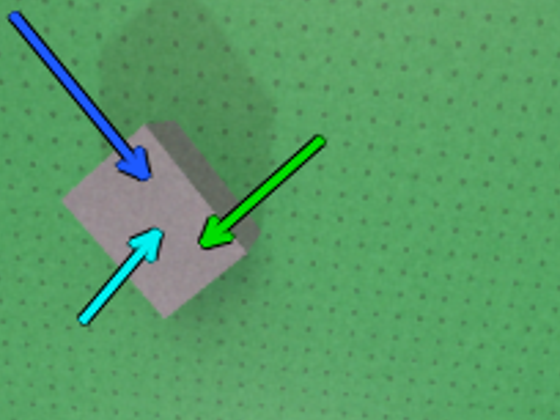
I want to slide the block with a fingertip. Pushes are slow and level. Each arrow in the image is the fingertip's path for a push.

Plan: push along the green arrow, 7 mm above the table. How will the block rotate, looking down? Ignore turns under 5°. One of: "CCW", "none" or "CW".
CW
